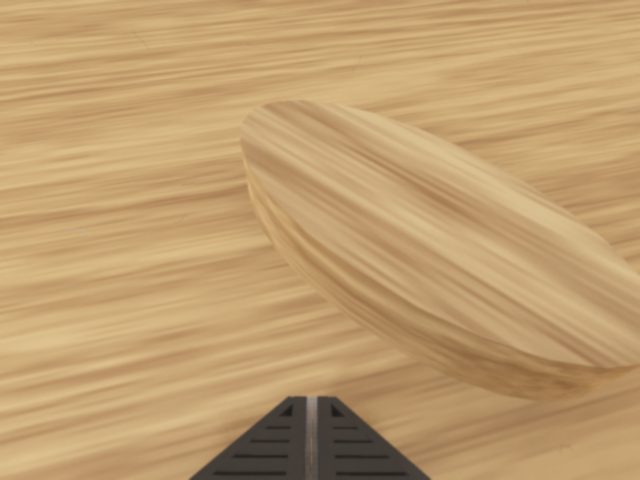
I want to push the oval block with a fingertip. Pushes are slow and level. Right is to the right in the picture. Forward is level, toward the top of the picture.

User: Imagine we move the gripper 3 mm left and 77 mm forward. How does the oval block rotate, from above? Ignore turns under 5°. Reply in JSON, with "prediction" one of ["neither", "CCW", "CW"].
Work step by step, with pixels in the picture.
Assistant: The push goes from [312, 406] to [306, 193].
In the picture, it goes mostly up.
The center of mass is at [407, 231]. Projected to the push's height, it's at [406, 236].
The push's line passes left of the center of mass.
Pushing up, left of the center of mass, turns it clockwise.
Answer: {"prediction": "CW"}

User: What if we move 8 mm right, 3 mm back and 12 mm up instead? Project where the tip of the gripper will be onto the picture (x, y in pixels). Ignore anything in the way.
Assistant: [344, 407]

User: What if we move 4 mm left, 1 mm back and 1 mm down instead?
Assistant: [298, 411]

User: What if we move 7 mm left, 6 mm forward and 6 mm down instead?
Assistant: [286, 390]
